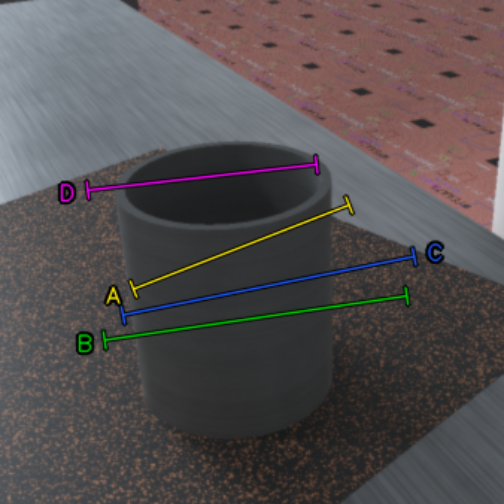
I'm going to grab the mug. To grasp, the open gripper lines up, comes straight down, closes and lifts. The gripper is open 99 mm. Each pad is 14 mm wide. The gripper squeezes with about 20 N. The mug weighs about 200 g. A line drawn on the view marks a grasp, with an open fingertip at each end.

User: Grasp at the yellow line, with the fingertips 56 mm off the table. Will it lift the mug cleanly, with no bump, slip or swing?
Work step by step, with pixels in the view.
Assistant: Open fingertips: (133, 289) and (349, 205)
Way in: clear.
The fingers overlap it by 28 mm from their tips.
Width at the pads: 75 mm
Once gripped, the pads press on it head-on.
Weight: about 200 g
Center of mass: (230, 289), 6 mm horizontally from the middle of where it's gripped
The pads can hold that.
Answer: Yes
